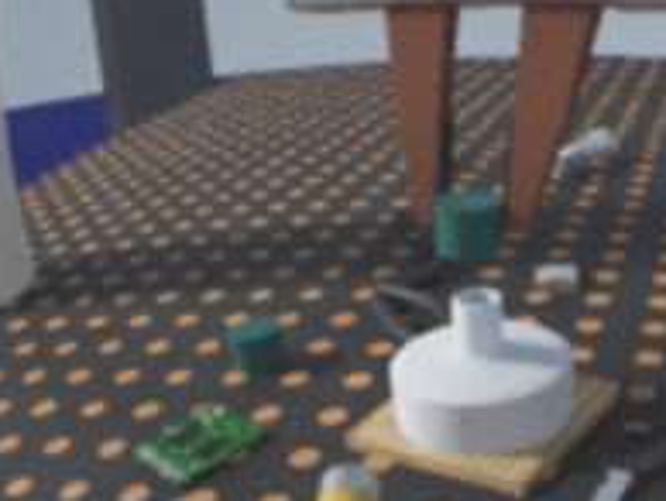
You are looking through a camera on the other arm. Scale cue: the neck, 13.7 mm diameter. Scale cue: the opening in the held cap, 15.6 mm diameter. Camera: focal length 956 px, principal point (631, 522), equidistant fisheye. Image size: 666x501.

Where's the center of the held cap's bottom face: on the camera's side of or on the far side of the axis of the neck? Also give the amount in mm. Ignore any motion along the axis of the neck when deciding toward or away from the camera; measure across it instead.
Hard to tell from this view: probably between 1.0 mm to the camera's side and 10.0 mm to the far side. I'd look again from closer, or from another side.
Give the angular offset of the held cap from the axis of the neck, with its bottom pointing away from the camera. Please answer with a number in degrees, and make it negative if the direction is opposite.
2
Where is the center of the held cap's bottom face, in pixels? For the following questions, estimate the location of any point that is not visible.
(472, 247)
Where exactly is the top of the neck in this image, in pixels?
(476, 298)
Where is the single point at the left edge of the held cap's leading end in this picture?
(439, 249)
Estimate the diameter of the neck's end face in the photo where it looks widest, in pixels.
49
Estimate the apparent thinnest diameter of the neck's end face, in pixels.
19
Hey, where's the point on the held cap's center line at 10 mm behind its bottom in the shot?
(471, 213)
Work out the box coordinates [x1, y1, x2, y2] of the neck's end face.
[452, 288, 500, 308]
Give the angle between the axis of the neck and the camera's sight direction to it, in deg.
67
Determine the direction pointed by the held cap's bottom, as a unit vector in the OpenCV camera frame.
[-0.03, 0.79, 0.62]
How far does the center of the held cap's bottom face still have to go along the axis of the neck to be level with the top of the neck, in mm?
14.1 mm
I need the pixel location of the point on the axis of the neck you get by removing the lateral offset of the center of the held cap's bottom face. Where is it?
(472, 251)
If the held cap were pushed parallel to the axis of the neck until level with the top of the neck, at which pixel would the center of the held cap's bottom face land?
(476, 294)
